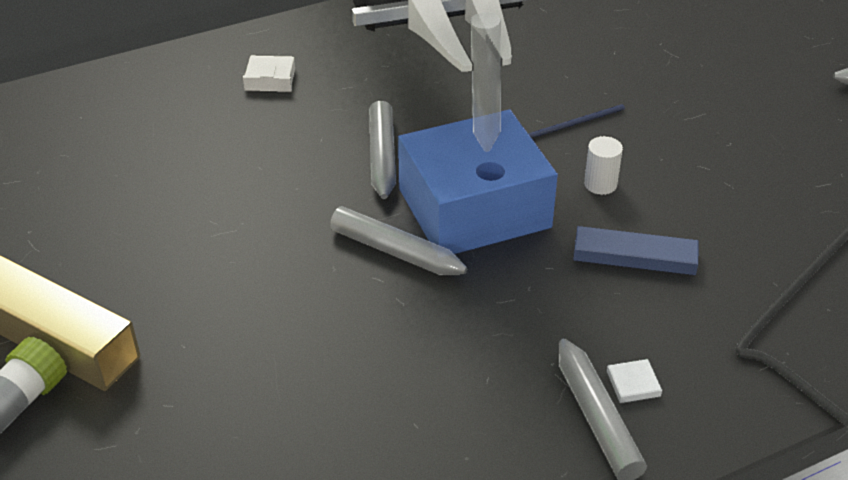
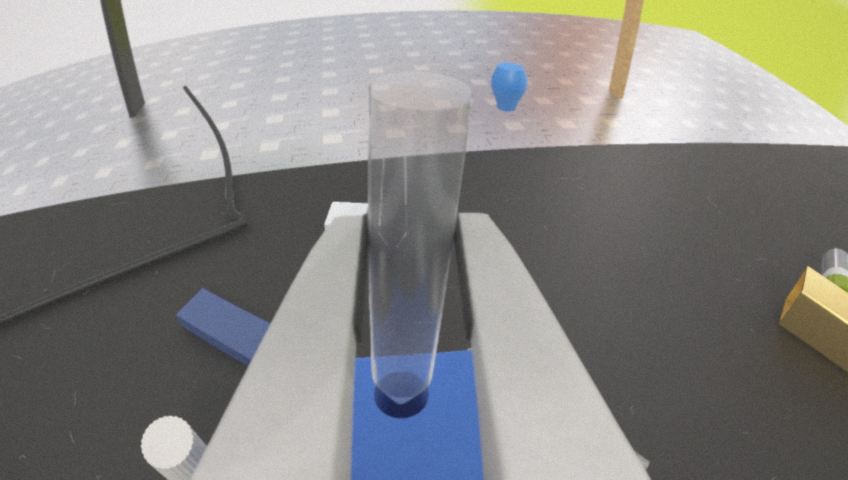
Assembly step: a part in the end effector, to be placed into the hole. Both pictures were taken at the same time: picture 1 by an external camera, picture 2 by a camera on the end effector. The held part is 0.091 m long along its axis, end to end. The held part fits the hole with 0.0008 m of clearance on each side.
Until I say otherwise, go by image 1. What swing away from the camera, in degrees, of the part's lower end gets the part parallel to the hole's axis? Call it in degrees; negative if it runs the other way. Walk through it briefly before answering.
If it were straight, the part would be seen about 51° from end-on
It's seen about 50° from end-on
Its upper end leans 51 - 50 = 1° towards the camera, so its lower end points away from the camera
Answer: -1

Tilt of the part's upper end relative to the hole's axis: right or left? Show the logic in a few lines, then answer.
Lower end at (486, 149)
50 mm back along its center line: (486, 81)
If it were straight, that would be at (490, 80)
The difference has a component of 3.9 px left
At about 1.76 px/mm, that's 3.9 / 1.76 = 2.2 mm
Its upper end leans asin(2.2 / 50) = 3° that way, so its lower end points right
Answer: left

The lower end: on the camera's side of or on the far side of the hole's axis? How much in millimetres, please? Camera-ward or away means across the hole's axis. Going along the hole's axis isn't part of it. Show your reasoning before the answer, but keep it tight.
Image 1: lower end at (486, 149), hole at (490, 171)
Image 2: lower end at (400, 398), hole at (401, 394)
Let g be the gap along the axis, d the offset away from image 1's camera, and s the offset to the right in image 1
s ≈ -2.7 mm
In image 1 it looks 12.9 mm out along the axis: 0.77 g + 0.64 d = 12.9
In image 2 it looks -1.1 mm out along the axis: 0.49 g - 0.8 d + 0.34 s = -1.1
Solving: g = 11.0 mm, d = 7.0 mm
Answer: 7.0 mm to the far side

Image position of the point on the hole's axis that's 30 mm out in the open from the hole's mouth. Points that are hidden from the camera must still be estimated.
(492, 131)

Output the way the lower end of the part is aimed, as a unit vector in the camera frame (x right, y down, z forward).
[0.05, 0.72, 0.69]

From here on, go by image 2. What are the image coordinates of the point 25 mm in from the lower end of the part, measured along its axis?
(403, 348)

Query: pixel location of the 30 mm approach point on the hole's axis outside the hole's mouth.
(399, 339)

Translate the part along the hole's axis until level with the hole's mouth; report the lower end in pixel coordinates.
(401, 414)

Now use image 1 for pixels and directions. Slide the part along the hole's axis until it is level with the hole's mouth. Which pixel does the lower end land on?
(486, 163)

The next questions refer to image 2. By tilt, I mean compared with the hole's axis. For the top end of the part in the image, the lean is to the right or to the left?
right
